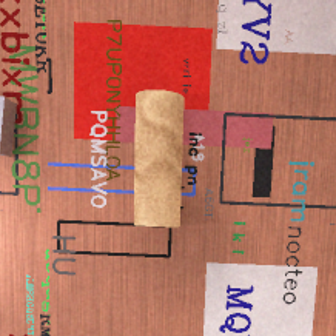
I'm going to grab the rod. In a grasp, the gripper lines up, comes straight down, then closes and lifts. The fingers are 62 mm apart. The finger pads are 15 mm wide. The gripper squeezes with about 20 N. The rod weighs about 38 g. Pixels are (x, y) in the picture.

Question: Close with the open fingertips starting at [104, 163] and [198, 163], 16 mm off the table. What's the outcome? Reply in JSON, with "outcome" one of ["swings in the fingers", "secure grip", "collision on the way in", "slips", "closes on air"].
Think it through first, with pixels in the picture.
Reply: Way in: clear.
The fingers overlap it by 15 mm from their tips.
Width at the pads: 30 mm
Once gripped, the pads press on it head-on.
Weight: about 38 g
Center of mass: [158, 162], 0 mm horizontally from the middle of where it's gripped
The pads can hold that.
Answer: {"outcome": "secure grip"}
